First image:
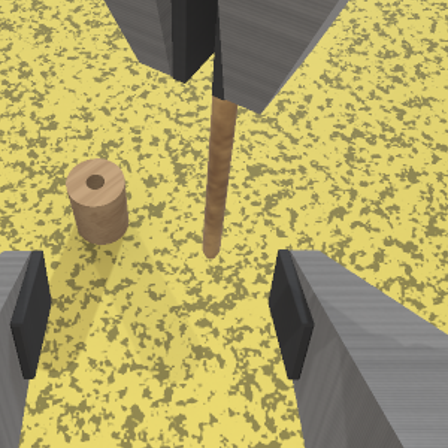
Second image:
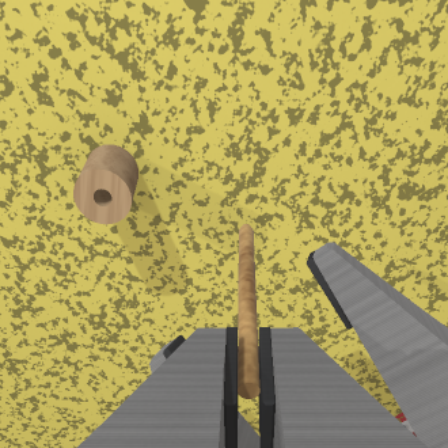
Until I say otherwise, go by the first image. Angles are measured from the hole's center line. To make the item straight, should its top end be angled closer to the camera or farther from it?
It should be angled closer to the camera.

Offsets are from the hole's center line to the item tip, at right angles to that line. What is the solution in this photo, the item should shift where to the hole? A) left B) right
A

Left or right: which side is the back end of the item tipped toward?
Left

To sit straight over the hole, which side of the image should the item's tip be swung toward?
Left

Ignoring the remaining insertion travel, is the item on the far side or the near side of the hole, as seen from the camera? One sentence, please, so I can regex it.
It is on the near side.
